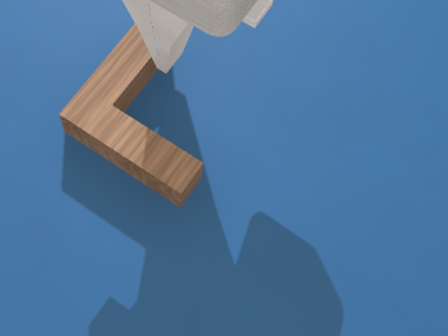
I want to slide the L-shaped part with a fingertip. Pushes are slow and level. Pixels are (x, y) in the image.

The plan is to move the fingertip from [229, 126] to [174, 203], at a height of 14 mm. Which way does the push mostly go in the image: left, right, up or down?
down

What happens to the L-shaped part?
It slides, and turns clockwise by about 30° (seen from above).
